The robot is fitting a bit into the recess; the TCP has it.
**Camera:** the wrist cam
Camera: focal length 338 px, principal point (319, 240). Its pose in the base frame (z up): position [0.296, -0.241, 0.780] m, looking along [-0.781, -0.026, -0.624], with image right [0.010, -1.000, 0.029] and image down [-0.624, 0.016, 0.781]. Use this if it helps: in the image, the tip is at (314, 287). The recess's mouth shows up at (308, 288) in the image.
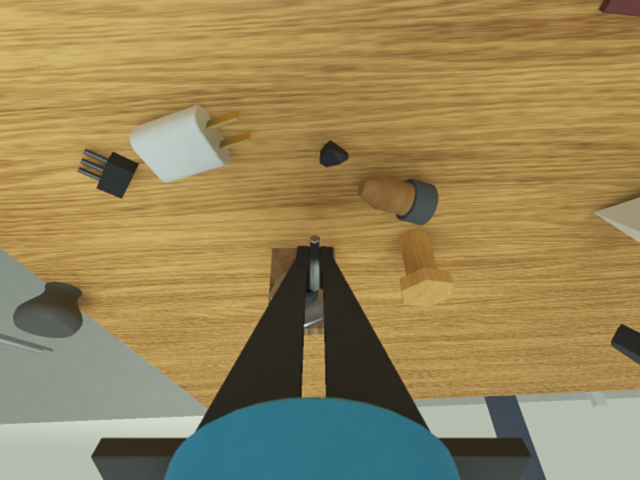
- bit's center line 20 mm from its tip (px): (314, 269)
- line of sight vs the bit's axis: 34°
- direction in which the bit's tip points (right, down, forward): [-0.02, 0.67, 0.75]
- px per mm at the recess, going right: 1.5
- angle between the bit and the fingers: 71°
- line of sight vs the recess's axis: 30°
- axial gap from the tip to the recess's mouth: 2.5 mm
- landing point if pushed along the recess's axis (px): (314, 289)

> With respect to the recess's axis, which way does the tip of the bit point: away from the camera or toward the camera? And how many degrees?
3° toward

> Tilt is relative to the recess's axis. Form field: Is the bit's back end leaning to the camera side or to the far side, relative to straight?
The back end leans 3° to the far side.

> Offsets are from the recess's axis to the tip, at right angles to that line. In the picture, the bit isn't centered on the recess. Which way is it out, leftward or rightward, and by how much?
Rightward, 4.3 mm

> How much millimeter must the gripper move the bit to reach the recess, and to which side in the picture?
4.3 mm to the left

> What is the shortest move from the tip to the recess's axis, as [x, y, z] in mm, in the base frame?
[0.0, 4.3, -0.9]

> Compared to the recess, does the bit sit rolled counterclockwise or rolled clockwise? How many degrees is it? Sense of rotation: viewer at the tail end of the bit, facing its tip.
Can't tell exactly from this view: somewhere between 12° clockwise and 18° counterclockwise. I'd look again from closer, or from another side.

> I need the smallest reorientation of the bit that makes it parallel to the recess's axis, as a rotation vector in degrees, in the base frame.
[0, -3, 0]

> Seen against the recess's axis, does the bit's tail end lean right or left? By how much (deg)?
0°

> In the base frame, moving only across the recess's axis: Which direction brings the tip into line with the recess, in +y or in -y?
+y

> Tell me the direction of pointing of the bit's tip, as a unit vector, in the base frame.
[-1.00, 0.01, 0.05]
